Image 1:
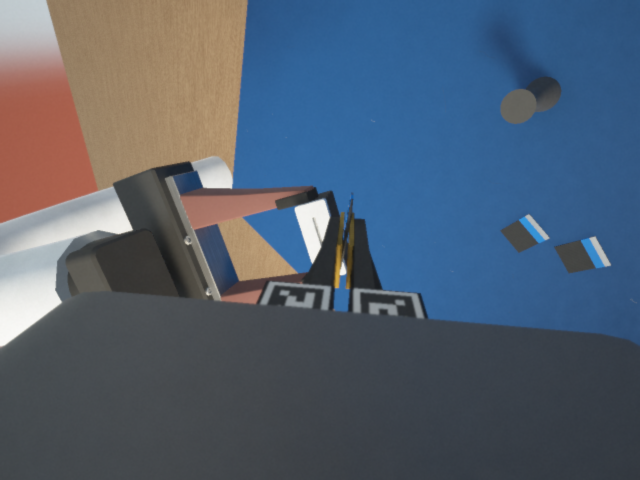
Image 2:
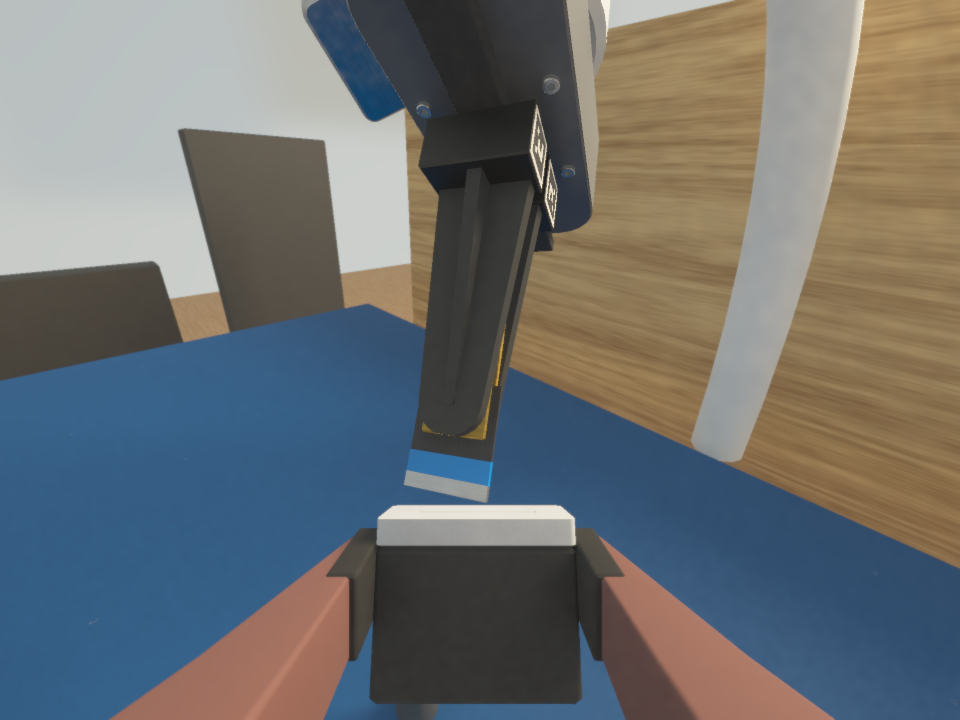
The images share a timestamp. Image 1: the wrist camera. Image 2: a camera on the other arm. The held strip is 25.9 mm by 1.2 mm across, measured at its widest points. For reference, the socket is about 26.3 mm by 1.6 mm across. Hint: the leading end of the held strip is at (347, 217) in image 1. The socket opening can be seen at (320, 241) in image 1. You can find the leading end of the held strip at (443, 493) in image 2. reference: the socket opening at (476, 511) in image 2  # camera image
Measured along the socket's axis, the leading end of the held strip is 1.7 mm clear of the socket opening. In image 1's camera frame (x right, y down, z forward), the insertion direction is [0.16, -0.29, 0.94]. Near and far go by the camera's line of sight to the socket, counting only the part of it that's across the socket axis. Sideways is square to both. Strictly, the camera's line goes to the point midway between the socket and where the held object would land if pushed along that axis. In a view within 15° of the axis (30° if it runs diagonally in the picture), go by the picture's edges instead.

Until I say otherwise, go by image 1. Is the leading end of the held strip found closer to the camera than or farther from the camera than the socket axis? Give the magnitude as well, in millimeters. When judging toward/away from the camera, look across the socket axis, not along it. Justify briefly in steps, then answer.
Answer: Image 1: leading end at (347, 217), socket at (320, 241)
Image 2: leading end at (443, 493), socket at (476, 511)
Let g be the gap along the axis, d the offset away from image 1's camera, and s the offset to the right in image 1
s ≈ 7.0 mm
In image 1 it looks -16.7 mm out along the axis: 0.33 g + 0.94 d - 0.06 s = -16.7
In image 2 it looks 4.7 mm out along the axis: 0.98 g - 0.12 d + 0.13 s = 4.7
Solving: g = 1.7 mm, d = -17.9 mm
=> Closer, 17.9 mm
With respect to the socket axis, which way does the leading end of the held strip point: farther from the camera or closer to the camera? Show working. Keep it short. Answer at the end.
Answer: Leading end at (347, 217)
20 mm back along its center line: (346, 233)
If it were straight, that would be at (343, 227)
The difference has a component of 4.1 px farther from the camera
At about 2.19 px/mm, that's 4.1 / 2.19 = 1.9 mm
Its rear end leans asin(1.9 / 20) = 5° that way, so its leading end points closer to the camera
=> Closer
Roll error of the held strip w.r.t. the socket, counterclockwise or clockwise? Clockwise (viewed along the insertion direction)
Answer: Clockwise
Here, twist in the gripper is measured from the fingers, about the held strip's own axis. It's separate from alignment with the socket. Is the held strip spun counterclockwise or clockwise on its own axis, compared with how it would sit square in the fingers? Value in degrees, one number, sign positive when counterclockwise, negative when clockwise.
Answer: -7
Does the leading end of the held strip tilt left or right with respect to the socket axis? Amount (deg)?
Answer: Left, 6 degrees
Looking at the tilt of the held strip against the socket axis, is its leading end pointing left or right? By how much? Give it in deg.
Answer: Left, 6 degrees
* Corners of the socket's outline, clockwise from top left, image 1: (311, 217), (314, 216), (329, 264), (326, 264)
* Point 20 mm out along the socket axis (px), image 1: (313, 253)
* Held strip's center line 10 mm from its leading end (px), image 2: (449, 455)
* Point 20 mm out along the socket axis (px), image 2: (476, 421)
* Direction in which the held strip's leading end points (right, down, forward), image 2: [-0.14, 0.97, -0.21]
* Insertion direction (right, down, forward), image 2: [0.00, 0.98, -0.19]
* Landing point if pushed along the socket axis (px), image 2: (443, 499)
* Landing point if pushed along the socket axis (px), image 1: (347, 216)
